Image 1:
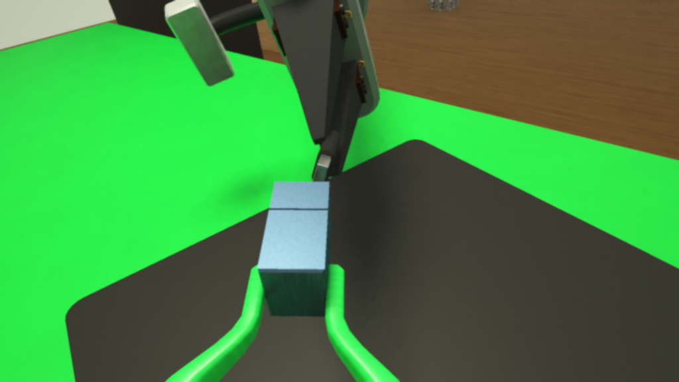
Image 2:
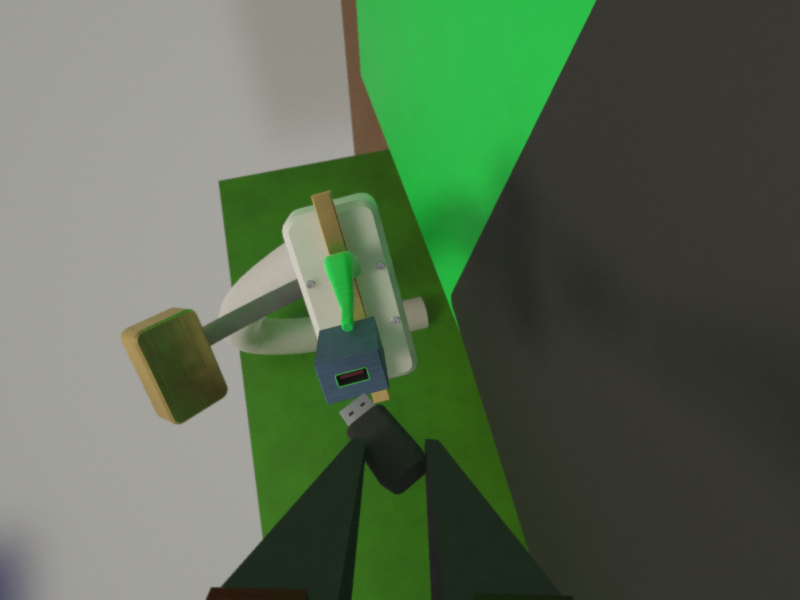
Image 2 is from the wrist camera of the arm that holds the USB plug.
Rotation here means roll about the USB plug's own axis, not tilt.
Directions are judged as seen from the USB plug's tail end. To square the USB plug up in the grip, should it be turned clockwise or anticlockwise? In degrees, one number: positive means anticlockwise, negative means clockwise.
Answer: -32
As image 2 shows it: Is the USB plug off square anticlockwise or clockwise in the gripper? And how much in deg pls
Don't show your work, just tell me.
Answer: Anticlockwise, 32°
